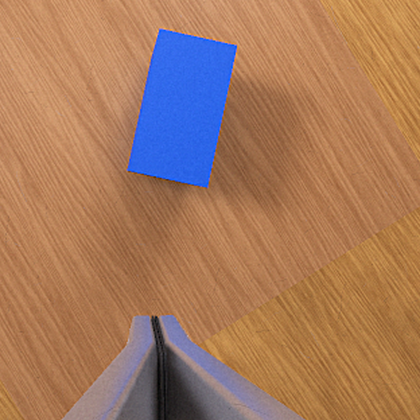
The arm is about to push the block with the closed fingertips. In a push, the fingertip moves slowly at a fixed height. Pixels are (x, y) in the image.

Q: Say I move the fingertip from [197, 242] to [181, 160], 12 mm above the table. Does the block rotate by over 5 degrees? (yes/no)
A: no
